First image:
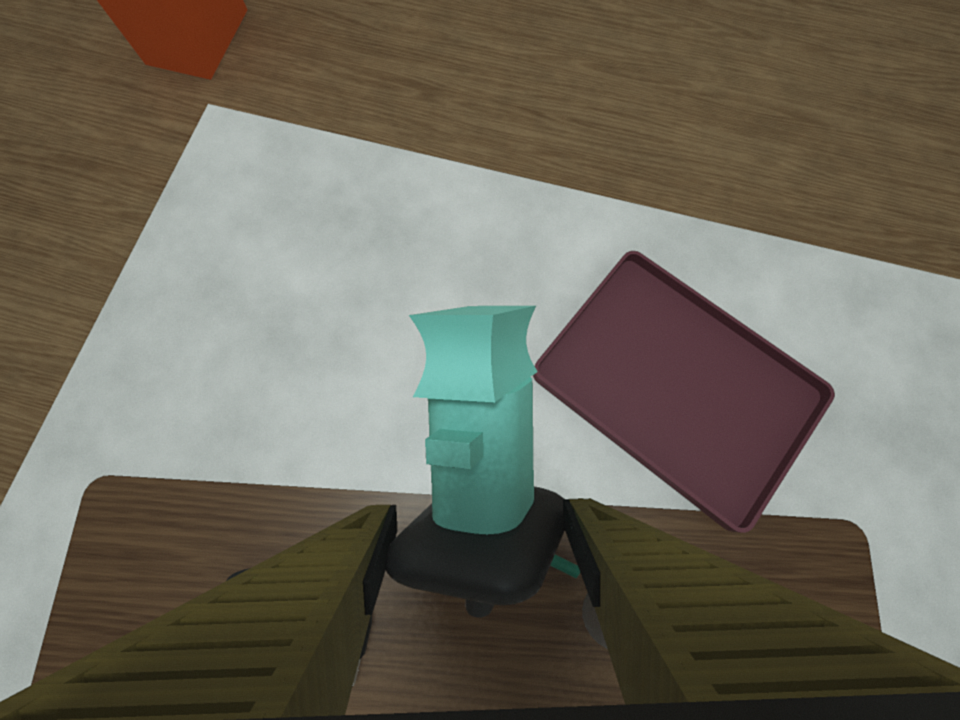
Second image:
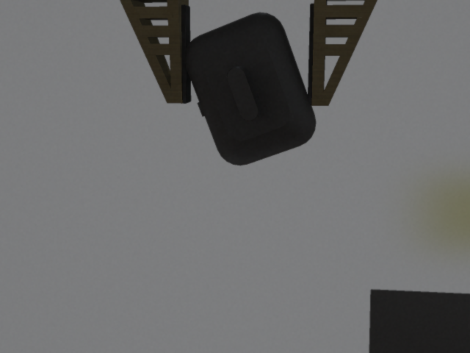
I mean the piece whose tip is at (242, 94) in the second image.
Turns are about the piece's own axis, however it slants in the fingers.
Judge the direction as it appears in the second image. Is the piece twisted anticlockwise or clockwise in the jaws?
Anticlockwise
